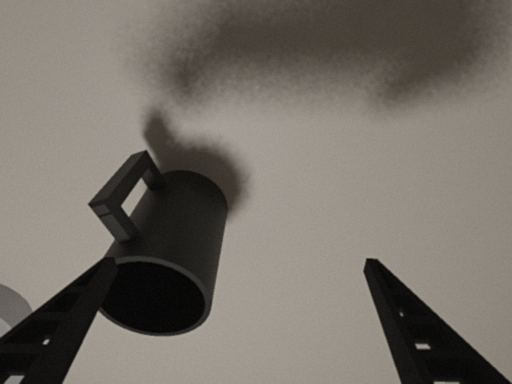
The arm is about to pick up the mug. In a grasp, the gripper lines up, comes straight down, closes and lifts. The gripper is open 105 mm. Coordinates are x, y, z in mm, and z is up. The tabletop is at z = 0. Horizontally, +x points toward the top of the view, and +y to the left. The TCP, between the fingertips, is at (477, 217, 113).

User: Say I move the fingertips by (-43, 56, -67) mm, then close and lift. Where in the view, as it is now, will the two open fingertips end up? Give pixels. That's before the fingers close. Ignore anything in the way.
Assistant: (93, 236) and (243, 237)

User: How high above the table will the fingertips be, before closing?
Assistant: 46 mm

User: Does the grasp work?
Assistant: Yes.

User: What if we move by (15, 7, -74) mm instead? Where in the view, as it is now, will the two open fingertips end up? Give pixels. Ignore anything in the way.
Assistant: (148, 156) and (321, 156)

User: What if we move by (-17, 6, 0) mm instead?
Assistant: (112, 289) and (343, 291)

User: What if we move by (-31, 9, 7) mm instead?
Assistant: (108, 322) and (336, 324)

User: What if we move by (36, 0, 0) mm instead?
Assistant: (91, 190) and (384, 190)
